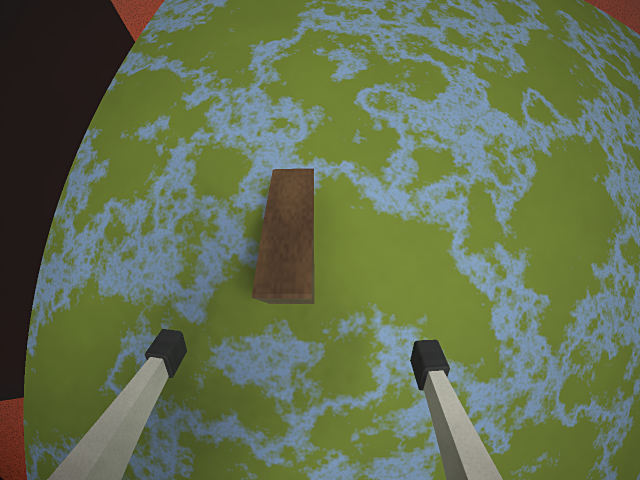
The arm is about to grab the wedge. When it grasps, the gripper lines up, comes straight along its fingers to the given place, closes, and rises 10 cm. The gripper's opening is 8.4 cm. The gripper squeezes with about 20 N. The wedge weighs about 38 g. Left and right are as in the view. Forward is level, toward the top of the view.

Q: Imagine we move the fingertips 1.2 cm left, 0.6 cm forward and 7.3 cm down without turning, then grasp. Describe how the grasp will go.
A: The fingers miss it, and close on air.

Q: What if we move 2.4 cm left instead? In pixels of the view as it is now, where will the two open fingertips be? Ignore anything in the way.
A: [134, 336] and [347, 353]

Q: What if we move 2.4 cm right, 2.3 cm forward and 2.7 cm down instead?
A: [261, 289] and [445, 292]
